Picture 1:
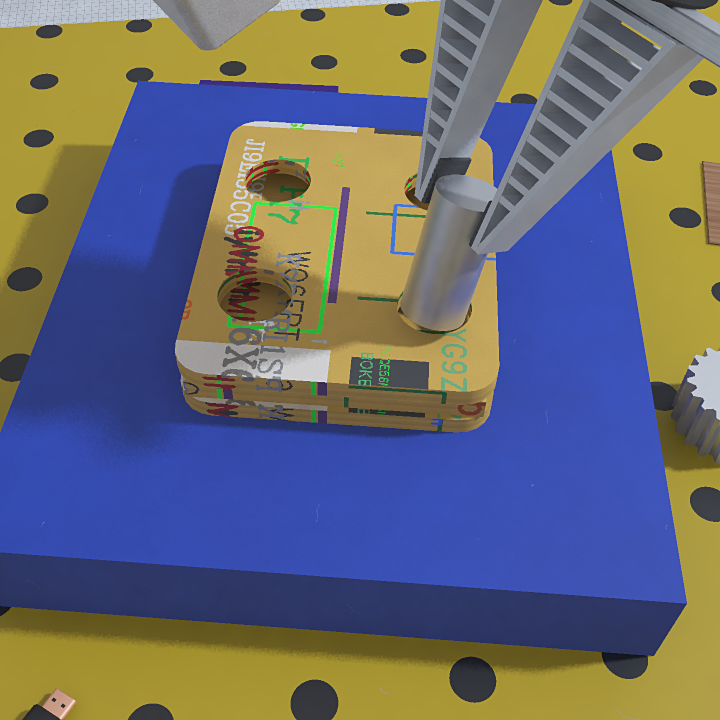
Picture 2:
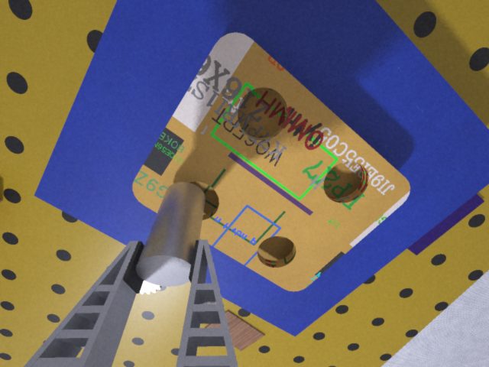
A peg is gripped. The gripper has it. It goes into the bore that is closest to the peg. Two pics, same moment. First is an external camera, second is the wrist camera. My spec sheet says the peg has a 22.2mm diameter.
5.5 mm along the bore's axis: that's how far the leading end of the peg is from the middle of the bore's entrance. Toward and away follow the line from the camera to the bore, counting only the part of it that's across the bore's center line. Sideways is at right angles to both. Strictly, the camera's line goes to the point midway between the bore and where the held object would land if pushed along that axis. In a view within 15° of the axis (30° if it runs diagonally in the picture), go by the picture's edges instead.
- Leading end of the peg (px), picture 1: (432, 310)
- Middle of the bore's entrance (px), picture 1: (434, 306)
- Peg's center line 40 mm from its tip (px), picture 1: (466, 206)
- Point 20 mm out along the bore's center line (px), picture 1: (439, 263)
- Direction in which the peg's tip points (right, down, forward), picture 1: [-0.21, 0.77, 0.60]
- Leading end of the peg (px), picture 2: (185, 197)
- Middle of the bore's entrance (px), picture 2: (197, 201)
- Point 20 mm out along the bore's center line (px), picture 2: (189, 219)
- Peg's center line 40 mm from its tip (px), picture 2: (168, 261)
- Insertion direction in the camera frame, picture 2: [0.00, -0.36, 0.93]
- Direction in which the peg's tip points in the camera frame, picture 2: [-0.06, -0.60, 0.80]
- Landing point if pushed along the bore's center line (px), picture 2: (188, 193)
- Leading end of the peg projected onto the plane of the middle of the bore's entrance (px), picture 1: (431, 321)

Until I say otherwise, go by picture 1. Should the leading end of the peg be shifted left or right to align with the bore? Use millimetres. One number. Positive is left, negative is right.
0

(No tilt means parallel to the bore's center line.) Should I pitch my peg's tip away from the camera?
Yes.

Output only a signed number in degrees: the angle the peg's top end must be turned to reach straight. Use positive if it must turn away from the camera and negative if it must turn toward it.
-12.8

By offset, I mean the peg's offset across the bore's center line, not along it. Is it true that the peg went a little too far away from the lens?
No

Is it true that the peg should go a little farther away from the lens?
Yes

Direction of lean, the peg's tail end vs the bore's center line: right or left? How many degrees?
Right, 9.5°

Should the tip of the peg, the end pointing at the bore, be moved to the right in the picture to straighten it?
Yes

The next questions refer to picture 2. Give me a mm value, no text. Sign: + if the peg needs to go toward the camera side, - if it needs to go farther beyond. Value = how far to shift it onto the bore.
-2

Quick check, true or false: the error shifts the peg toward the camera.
True
